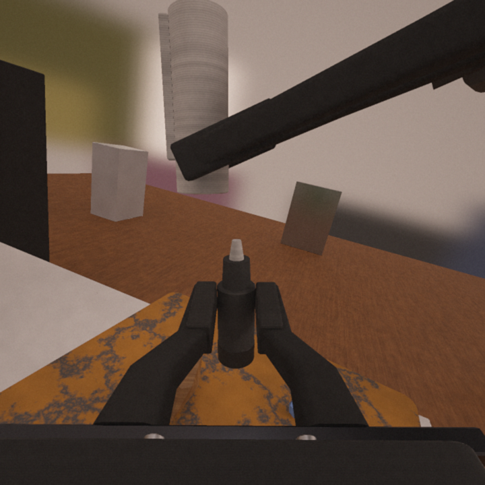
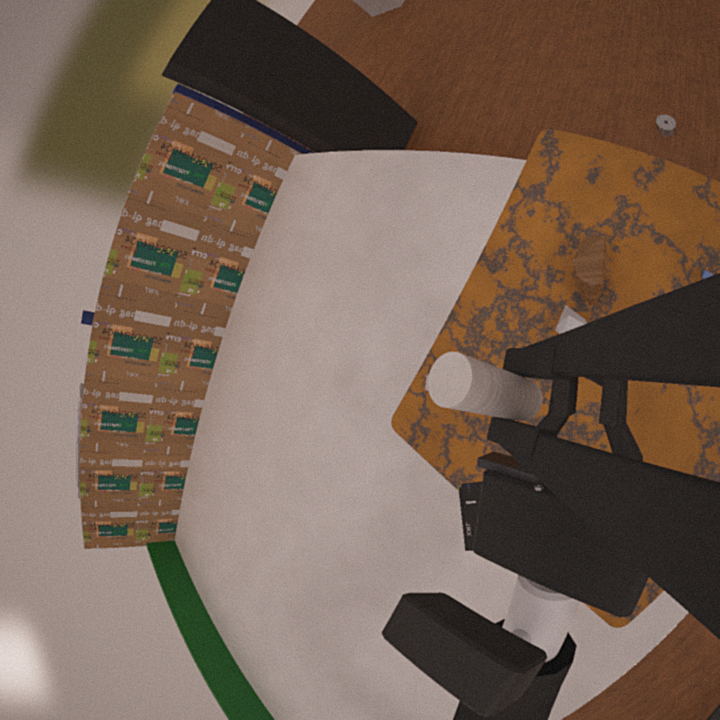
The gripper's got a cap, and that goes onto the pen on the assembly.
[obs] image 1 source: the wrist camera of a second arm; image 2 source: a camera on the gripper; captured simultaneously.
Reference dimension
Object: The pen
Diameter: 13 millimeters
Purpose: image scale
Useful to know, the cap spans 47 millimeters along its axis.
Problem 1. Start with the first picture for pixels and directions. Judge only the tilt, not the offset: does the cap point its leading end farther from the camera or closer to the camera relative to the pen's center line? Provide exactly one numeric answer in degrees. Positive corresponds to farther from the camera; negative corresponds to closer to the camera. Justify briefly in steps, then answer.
If it were straight, the cap would be seen about 84° from end-on
It's seen about 85° from end-on
Its rear end leans 85 - 84 = 1° farther from the camera, so its leading end points closer to the camera
Final answer: -1
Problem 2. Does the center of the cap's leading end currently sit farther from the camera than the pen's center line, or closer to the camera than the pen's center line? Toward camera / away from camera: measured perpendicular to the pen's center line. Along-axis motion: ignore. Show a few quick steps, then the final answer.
The first picture: leading end at (203, 192), pen at (236, 240)
The second picture: leading end at (524, 400), pen at (575, 350)
Let g be the gap along the axis, d the offset away from the first picture's camera, and s the offset to the right in the first picture
s ≈ -11.9 mm
In the first picture it looks 15.2 mm out along the axis: 0.96 g + 0.28 d + 0.02 s = 15.2
In the second picture it looks 26.6 mm across the axis (down is positive): -0.86 d - 0.5 s = 26.6
Solving: g = 23.1 mm, d = -24.0 mm
Final answer: closer
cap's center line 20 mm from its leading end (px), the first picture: (201, 124)
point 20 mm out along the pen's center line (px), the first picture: (236, 193)
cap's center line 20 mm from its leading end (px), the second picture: (498, 393)
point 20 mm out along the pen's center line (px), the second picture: (559, 340)
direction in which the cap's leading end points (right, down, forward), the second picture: [0.79, 0.21, 0.57]
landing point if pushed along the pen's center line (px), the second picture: (547, 405)
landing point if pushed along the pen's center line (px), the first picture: (205, 260)
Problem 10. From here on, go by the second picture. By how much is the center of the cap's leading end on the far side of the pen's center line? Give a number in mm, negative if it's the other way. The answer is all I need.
4.0
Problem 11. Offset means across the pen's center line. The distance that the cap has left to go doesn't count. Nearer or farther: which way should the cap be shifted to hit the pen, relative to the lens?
Nearer
